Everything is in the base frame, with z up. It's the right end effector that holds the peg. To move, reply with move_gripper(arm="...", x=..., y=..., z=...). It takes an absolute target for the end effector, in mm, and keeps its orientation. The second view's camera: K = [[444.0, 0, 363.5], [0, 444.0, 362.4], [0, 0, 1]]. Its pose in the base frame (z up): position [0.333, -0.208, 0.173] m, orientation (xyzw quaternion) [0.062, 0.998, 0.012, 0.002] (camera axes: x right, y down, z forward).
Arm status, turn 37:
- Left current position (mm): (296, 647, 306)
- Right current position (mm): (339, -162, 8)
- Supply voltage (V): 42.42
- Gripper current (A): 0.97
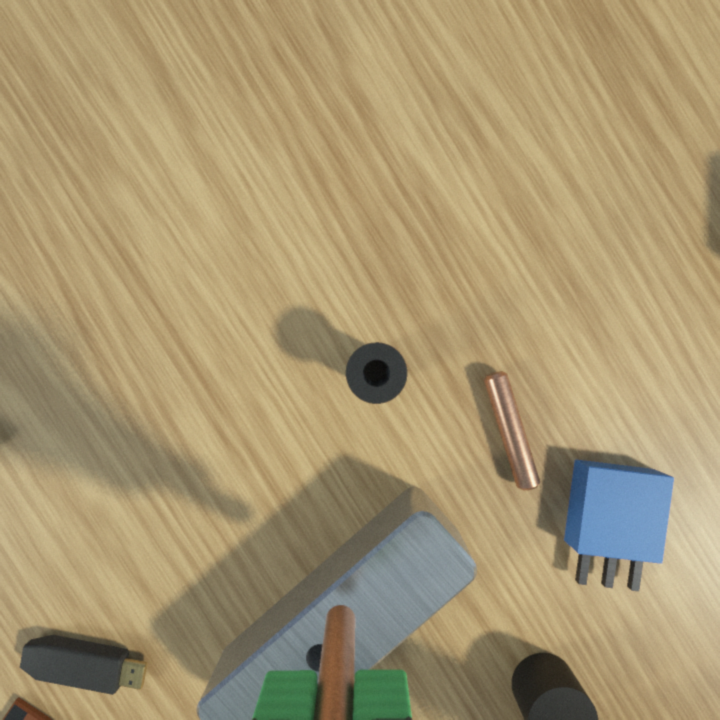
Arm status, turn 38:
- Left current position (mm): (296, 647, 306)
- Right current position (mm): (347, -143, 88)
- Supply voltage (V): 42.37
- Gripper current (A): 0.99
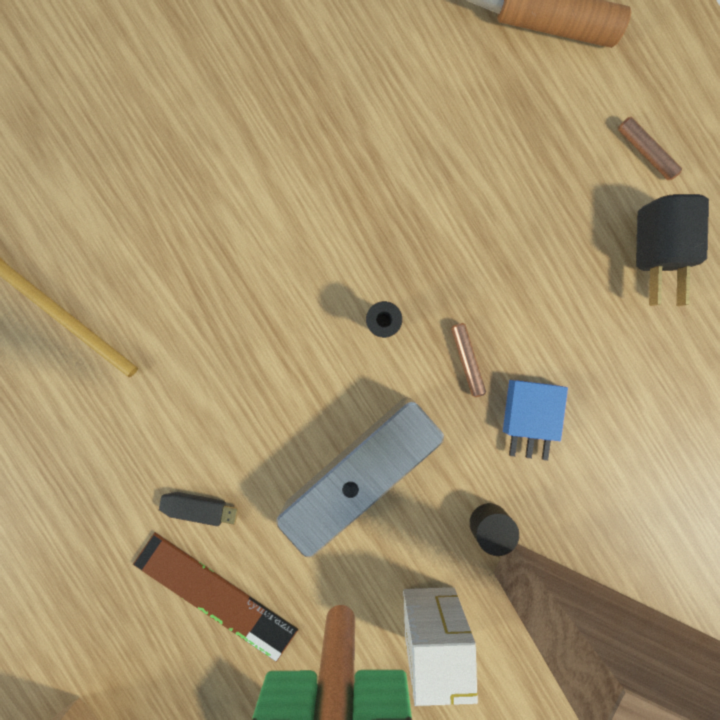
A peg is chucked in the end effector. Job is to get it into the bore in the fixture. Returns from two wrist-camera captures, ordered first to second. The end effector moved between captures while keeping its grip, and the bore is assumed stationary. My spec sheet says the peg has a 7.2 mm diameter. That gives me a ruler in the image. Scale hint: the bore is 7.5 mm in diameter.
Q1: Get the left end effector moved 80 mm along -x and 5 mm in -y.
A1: move_gripper(arm="left", x=216, y=642, z=306)
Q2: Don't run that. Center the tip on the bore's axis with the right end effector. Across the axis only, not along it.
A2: move_gripper(arm="right", x=347, y=-147, z=88)
